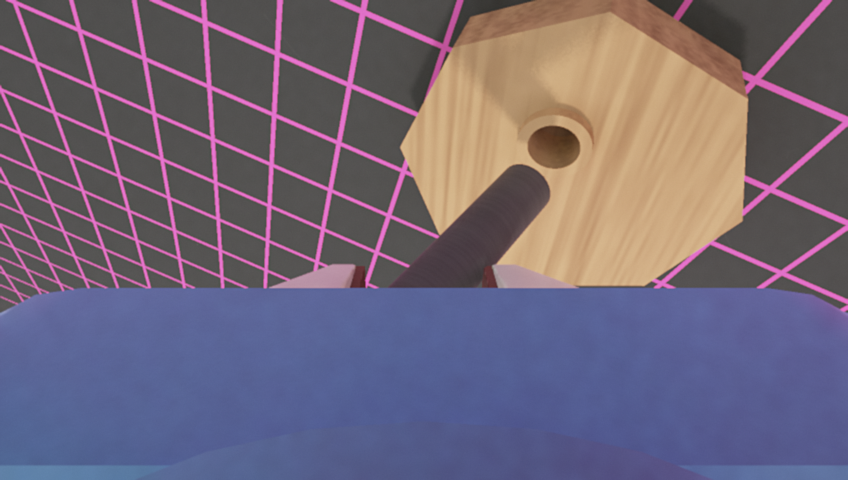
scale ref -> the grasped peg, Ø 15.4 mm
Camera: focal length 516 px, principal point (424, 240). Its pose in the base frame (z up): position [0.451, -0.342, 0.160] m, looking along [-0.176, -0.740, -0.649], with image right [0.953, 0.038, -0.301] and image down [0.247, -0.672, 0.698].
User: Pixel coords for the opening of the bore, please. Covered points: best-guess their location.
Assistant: (553, 147)
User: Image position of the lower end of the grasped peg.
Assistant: (525, 187)
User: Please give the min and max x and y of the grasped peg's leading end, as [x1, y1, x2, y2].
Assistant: [502, 163, 550, 209]
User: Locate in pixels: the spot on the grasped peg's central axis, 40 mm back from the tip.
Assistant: (446, 273)
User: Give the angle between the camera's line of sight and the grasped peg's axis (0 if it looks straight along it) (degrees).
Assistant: 44°
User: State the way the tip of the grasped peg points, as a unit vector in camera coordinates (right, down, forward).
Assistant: [0.59, -0.58, 0.56]
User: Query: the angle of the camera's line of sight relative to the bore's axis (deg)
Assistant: 36°
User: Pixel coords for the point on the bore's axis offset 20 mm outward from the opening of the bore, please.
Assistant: (543, 189)
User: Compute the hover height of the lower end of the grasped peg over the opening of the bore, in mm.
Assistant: 19.6 mm
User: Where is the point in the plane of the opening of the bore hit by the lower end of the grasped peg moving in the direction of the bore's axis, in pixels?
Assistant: (536, 147)
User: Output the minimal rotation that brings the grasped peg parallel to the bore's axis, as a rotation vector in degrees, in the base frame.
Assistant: [0, 19, 0]
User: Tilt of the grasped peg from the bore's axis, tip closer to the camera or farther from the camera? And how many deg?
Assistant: 0°
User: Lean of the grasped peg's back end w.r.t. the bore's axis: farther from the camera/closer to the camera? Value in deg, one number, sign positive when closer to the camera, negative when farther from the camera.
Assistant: 0
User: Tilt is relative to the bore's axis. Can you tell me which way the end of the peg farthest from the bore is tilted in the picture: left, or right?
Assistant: Left
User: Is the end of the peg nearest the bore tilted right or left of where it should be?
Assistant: right
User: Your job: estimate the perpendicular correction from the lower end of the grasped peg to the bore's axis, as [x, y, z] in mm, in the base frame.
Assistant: [5.0, 1.2, 0.0]
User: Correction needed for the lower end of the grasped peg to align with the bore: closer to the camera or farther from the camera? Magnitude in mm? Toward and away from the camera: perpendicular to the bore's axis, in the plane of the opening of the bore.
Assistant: Closer, 1.2 mm
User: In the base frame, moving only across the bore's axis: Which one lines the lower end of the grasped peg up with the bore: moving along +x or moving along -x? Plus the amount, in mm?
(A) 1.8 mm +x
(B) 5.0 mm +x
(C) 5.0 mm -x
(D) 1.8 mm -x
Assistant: B
